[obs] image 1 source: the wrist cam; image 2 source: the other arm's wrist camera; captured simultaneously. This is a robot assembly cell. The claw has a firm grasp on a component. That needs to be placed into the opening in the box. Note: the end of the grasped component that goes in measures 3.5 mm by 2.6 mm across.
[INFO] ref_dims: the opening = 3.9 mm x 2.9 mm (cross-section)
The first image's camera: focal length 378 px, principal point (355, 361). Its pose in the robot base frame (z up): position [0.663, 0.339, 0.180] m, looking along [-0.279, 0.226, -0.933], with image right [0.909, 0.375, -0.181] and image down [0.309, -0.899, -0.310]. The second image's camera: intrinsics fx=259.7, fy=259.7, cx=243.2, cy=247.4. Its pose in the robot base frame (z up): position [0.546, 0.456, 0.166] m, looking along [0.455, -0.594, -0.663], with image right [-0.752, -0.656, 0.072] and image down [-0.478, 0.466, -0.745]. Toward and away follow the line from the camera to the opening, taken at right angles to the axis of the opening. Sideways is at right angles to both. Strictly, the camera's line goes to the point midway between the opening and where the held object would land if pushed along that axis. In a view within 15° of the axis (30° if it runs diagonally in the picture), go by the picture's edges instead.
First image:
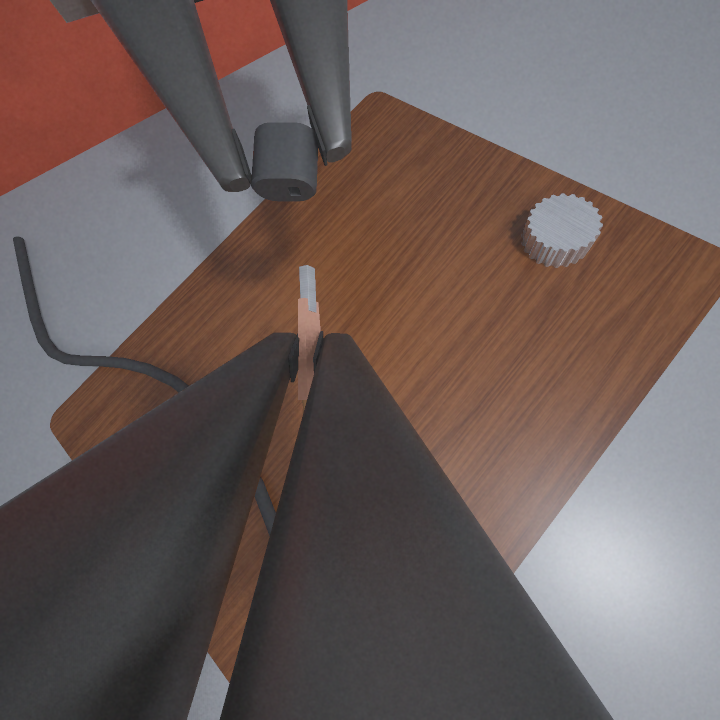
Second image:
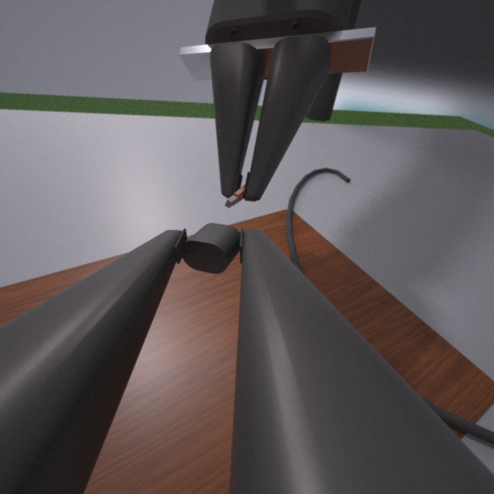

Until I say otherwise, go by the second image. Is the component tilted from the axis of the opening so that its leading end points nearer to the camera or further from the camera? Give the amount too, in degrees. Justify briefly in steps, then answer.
Leading end at (228, 204)
20 mm back along its center line: (240, 194)
If it were straight, that would be at (243, 191)
The difference has a component of 3.5 px further from the camera
At about 1.67 px/mm, that's 3.5 / 1.67 = 2.1 mm
Its back end leans asin(2.1 / 20) = 6° that way, so its leading end points nearer to the camera
=> Nearer, 6 degrees
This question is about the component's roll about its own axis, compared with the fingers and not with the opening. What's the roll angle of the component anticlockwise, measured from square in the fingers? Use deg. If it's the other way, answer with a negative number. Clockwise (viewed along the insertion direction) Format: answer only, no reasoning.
25
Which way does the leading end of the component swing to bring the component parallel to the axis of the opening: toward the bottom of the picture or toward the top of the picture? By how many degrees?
0 degrees
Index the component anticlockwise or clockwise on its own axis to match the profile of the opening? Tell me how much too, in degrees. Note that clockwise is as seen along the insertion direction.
Clockwise, 25 degrees
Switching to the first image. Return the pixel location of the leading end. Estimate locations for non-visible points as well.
(307, 267)
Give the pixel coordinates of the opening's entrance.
(294, 191)
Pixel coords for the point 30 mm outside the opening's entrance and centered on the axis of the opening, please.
(289, 294)
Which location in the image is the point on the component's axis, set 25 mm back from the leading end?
(311, 364)
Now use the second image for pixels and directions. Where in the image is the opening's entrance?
(216, 237)
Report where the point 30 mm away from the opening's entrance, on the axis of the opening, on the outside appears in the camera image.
(243, 211)
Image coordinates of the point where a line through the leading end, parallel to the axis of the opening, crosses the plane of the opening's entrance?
(203, 224)
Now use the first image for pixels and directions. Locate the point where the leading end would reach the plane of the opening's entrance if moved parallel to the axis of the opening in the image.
(310, 180)
